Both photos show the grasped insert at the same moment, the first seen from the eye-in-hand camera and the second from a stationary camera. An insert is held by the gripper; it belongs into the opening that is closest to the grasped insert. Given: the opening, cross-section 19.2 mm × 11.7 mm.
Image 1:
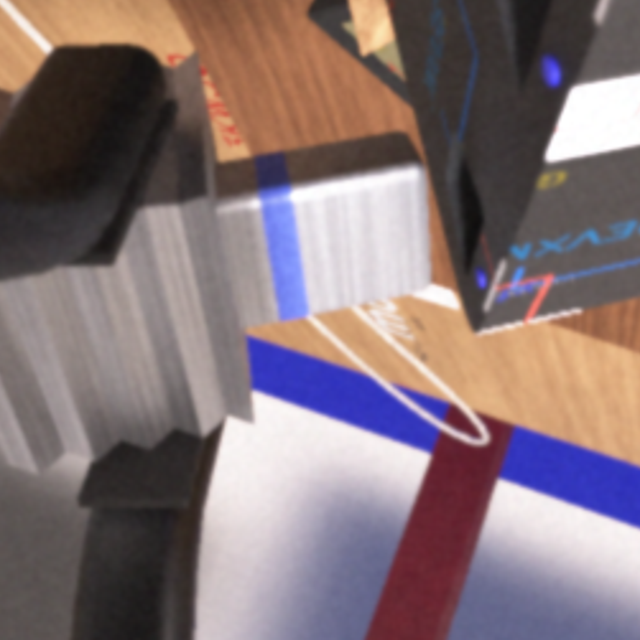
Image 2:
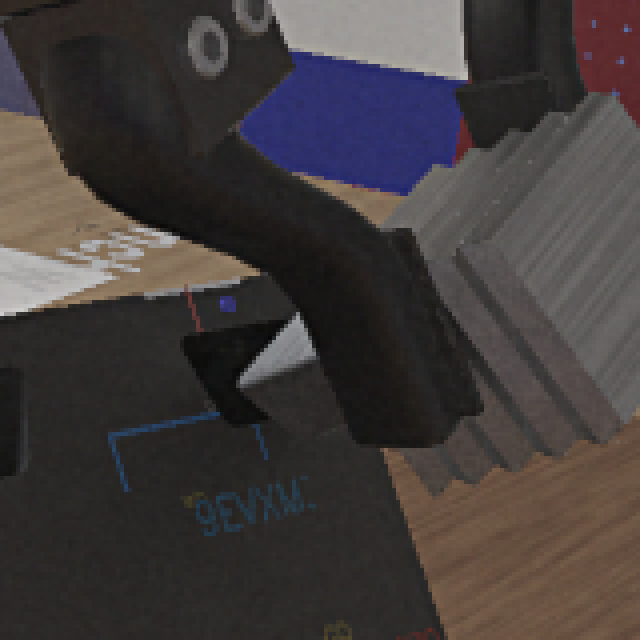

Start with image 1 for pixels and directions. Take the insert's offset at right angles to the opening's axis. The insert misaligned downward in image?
No
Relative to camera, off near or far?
Far
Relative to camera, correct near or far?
Near
